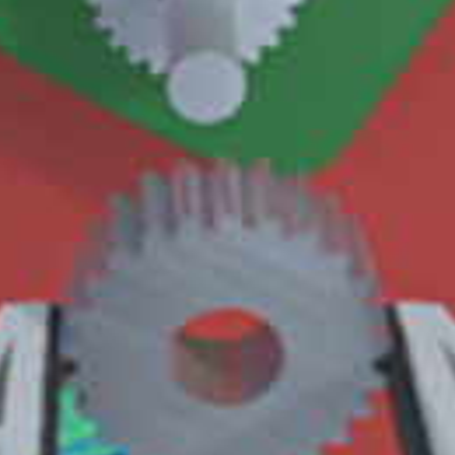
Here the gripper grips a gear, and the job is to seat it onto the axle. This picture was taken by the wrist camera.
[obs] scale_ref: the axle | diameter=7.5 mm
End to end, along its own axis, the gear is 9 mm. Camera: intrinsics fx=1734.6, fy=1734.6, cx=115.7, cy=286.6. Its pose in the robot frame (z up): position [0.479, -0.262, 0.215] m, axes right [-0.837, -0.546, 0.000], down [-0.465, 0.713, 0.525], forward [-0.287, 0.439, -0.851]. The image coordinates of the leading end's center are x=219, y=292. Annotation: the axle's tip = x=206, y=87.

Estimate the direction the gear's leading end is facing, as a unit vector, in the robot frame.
[0.00, 0.00, -1.00]
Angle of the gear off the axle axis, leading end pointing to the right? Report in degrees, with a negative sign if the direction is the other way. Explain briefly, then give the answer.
Leading end at x=219, y=292
10 mm back along its center line: x=226, y=364
If it were straight, that would be at x=226, y=364
The difference has a component of 0.0 px to the right
At about 13.53 px/mm, that's 0.0 / 13.53 = 0.0 mm
Its tail end leans asin(0.0 / 10) = 0° that way
Answer: 0
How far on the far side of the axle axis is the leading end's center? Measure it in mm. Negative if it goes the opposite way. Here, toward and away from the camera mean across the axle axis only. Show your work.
Leading end at x=219, y=292, axle at x=206, y=87
Gap along the axis ≈ 37.5 mm
Pushed straight on, it lands at x=199, y=89
Its miss has a component of 1.0 px further from the camera
Scale that way ≈ 9.34 px/mm
Offset = 1.0 / 9.34 = 0.1 mm
Answer: +0.1
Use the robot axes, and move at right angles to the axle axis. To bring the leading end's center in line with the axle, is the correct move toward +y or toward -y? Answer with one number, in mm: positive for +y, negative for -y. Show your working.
Move to the right ≈ 0.7 mm, along [-0.77, -0.64, 0.00]
Move further from the camera ≈ -0.1 mm, along [-0.64, 0.77, 0.00]
y: 0.7 × -0.64 + -0.1 × 0.77 = -0.5 mm
Answer: -0.5
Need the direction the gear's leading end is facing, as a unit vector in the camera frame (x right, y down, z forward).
[0.00, -0.52, 0.85]
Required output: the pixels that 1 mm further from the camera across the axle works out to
9.3
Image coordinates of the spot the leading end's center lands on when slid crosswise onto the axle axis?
x=227, y=290
